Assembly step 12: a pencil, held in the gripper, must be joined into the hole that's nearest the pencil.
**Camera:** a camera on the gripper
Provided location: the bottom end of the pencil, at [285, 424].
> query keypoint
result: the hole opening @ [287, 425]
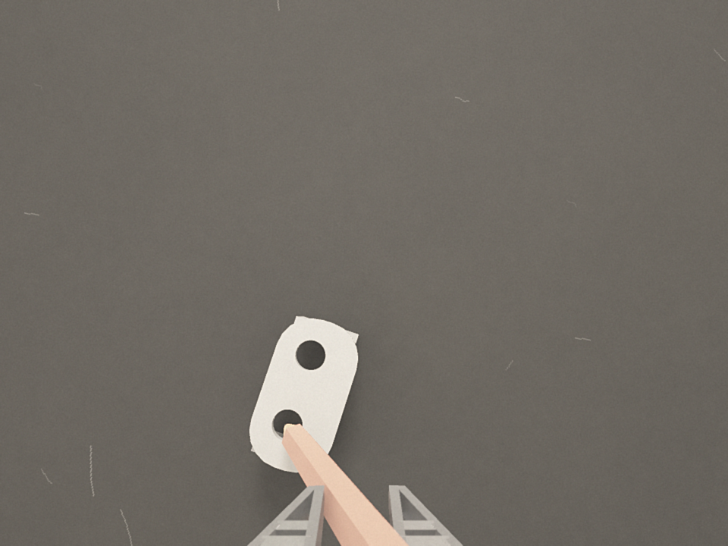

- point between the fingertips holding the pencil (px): [356, 494]
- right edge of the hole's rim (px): [302, 425]
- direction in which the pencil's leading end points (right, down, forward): [-0.36, 0.10, 0.93]
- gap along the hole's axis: 2.3 mm
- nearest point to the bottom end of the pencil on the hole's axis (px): [286, 426]
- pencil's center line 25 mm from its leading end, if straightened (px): [271, 445]
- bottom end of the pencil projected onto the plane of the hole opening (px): [286, 423]
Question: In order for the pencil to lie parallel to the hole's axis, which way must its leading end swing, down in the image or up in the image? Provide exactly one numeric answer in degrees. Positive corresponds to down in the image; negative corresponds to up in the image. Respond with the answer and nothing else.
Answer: -1
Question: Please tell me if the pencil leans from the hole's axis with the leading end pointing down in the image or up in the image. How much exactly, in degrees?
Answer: 1° down
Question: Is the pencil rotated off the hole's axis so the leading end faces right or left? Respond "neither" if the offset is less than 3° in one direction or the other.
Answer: left
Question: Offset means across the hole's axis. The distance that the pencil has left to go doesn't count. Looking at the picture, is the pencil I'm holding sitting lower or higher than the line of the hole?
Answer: higher
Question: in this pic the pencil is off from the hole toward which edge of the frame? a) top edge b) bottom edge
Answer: a
